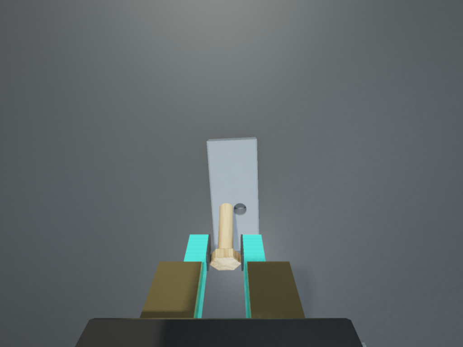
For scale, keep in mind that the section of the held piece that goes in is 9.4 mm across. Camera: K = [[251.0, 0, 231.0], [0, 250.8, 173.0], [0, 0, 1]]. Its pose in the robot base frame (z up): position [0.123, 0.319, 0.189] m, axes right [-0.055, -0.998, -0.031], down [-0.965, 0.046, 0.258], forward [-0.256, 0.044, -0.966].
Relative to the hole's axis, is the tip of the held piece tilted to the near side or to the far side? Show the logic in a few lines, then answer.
If it were straight, the held piece would be seen about 23° from end-on
It's seen about 52° from end-on
Its back end leans 52 - 23 = 29° to the far side, so its tip points to the near side
=> Near side

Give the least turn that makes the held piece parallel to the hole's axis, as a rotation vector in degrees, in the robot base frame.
[0, 30, 0]

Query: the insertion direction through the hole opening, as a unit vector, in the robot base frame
[0.00, 0.00, -1.00]

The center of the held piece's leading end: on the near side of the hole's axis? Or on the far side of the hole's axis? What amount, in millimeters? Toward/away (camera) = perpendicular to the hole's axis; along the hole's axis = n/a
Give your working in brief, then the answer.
Tip at (226, 205), hole at (239, 209)
Gap along the axis ≈ 13.1 mm
Pushed straight in, it lands at (227, 199)
Its miss has a component of 9.4 px to the near side
Scale that way ≈ 1.25 px/mm
Offset = 9.4 / 1.25 = 7.5 mm
=> Near side, 7.5 mm

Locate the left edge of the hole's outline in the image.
(233, 209)

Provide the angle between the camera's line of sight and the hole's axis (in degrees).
23°

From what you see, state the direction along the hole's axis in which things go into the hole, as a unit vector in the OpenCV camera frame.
[0.03, -0.26, 0.97]

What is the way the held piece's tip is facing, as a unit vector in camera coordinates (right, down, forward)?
[0.00, -0.71, 0.71]

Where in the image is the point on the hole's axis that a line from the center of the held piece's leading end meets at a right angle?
(240, 216)

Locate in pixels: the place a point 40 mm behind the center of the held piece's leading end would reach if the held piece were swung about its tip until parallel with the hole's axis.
(222, 234)

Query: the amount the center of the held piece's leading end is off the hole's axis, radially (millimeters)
12.5 mm
